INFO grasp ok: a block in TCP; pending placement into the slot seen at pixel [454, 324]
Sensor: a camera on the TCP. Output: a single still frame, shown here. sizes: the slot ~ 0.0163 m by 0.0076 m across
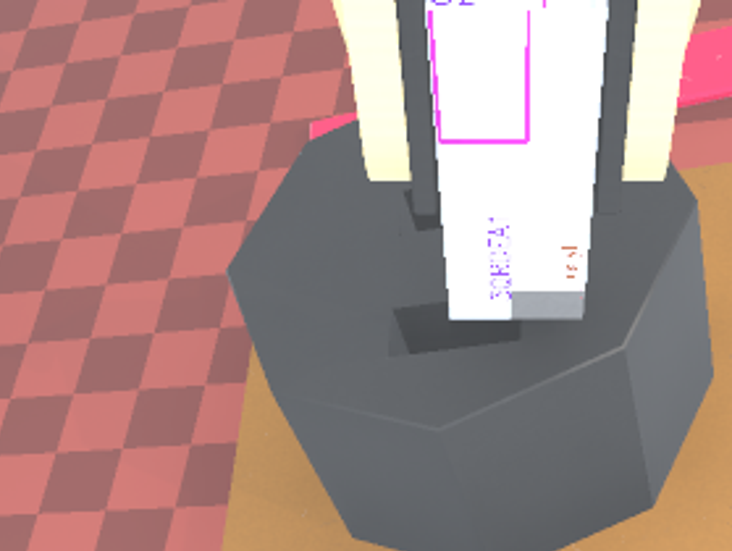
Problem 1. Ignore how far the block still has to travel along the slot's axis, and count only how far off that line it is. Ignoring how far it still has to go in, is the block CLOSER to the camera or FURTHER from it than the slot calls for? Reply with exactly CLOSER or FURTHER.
CLOSER
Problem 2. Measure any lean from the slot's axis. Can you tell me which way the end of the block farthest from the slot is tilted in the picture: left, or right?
Right
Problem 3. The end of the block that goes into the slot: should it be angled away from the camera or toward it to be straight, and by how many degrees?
Toward the camera, 11°
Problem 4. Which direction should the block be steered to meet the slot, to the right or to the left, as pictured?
It should be steered to the left.
